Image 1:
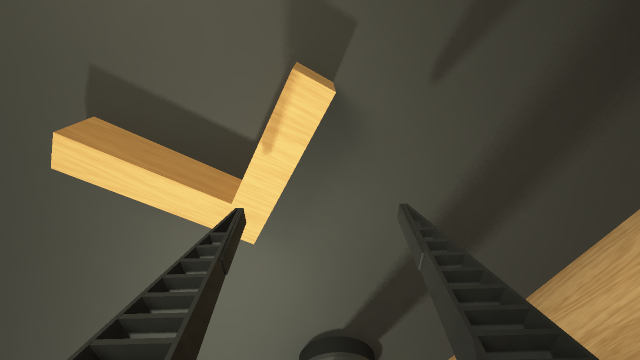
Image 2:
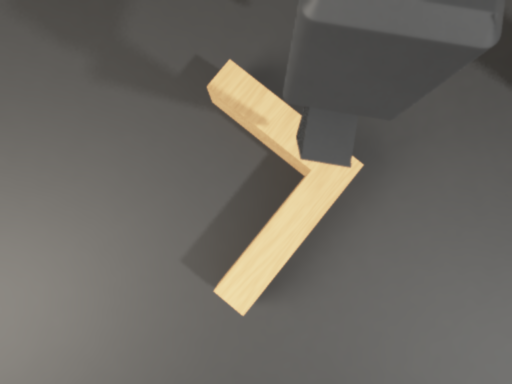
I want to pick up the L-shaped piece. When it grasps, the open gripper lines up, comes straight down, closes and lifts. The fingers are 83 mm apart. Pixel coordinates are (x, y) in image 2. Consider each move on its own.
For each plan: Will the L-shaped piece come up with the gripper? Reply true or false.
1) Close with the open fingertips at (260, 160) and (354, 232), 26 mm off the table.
true
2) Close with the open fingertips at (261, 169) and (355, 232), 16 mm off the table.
true
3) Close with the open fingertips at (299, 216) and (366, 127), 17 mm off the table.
false
